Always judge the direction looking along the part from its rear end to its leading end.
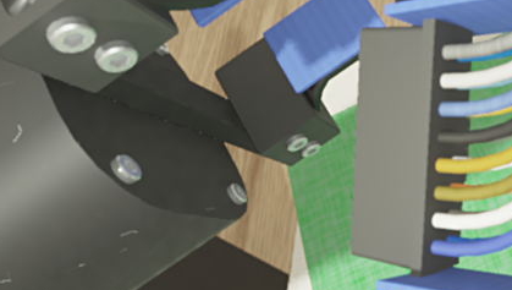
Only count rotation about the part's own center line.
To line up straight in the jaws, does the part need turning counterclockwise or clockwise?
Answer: Clockwise
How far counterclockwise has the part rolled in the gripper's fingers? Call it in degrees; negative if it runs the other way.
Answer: 5
